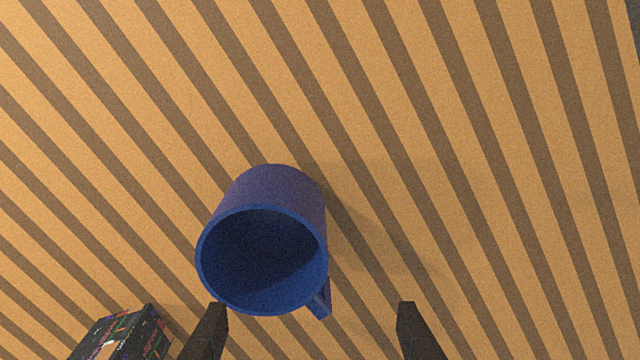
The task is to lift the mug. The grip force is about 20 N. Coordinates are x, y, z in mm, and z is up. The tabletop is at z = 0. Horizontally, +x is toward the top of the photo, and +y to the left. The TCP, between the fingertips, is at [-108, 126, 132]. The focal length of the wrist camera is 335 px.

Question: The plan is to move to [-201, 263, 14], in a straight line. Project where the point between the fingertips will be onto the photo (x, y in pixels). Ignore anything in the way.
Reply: [159, 302]

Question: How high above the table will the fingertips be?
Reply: 14 mm

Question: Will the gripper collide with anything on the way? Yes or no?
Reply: Yes
